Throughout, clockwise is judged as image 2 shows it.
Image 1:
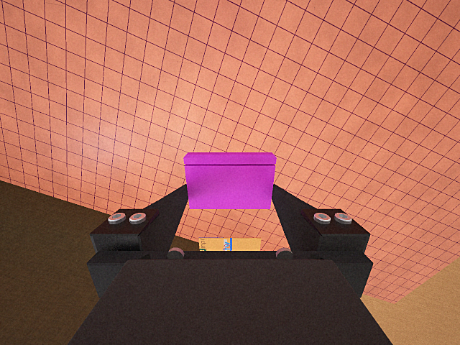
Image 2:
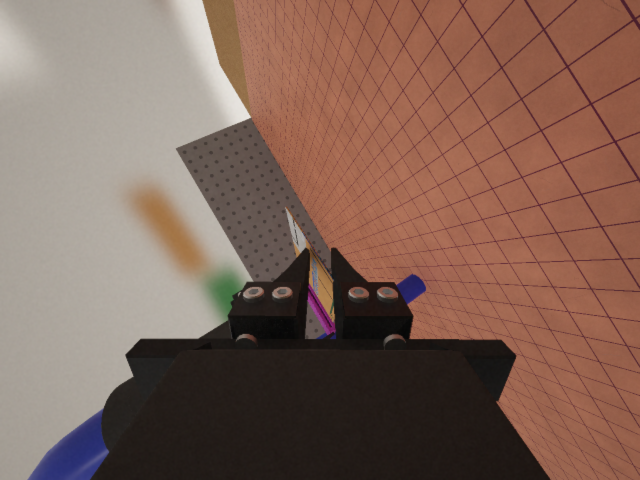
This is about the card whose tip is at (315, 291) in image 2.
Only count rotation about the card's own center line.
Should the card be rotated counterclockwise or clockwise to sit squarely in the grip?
Clockwise
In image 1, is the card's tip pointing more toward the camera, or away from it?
Toward
